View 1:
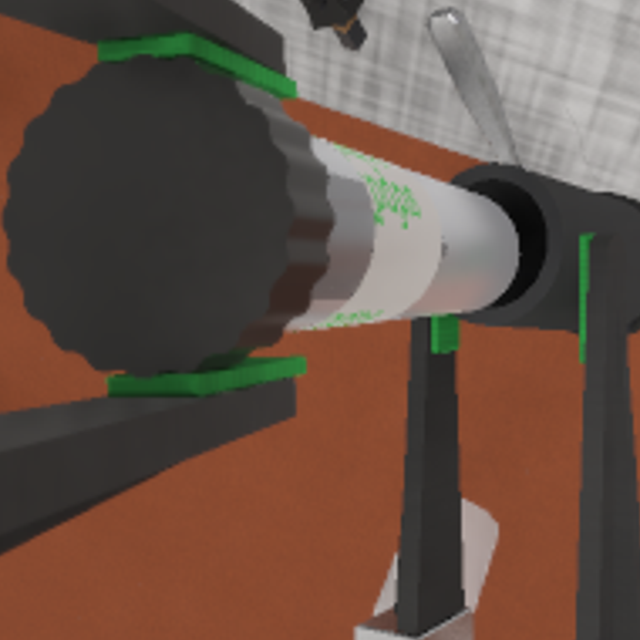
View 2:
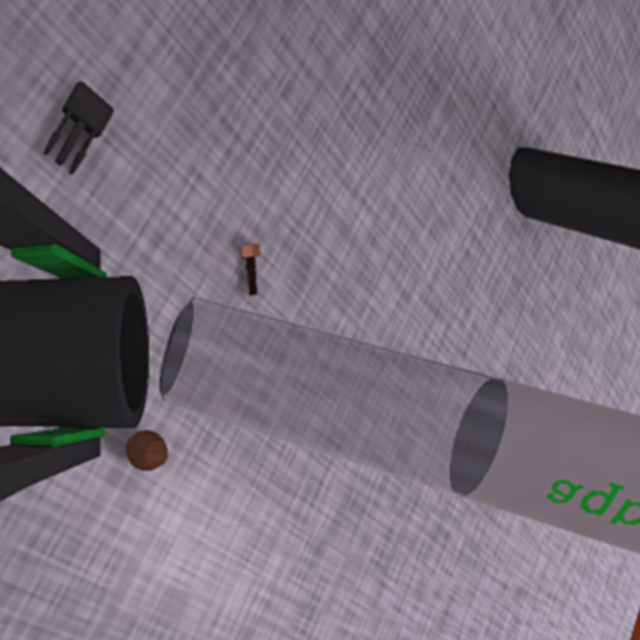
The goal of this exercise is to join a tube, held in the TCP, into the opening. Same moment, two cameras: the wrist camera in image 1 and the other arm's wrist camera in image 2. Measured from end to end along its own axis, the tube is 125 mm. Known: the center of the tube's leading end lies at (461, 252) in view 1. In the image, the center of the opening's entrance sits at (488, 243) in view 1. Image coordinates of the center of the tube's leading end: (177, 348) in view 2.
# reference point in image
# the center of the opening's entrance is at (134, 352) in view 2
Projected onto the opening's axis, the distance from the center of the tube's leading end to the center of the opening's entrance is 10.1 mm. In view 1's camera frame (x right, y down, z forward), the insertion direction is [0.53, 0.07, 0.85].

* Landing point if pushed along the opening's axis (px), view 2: (132, 349)
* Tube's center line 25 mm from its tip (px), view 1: (428, 248)
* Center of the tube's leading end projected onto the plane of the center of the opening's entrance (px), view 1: (486, 256)

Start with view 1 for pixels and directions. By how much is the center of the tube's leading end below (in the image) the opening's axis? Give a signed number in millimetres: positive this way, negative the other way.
2.7

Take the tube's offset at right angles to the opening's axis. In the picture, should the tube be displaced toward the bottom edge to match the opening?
No
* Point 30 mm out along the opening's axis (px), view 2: (269, 351)
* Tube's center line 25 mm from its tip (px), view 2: (289, 381)

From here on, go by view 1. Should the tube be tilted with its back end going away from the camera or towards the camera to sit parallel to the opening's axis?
Away

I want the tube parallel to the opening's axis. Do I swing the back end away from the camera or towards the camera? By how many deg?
17 deg away
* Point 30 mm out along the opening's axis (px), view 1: (410, 228)
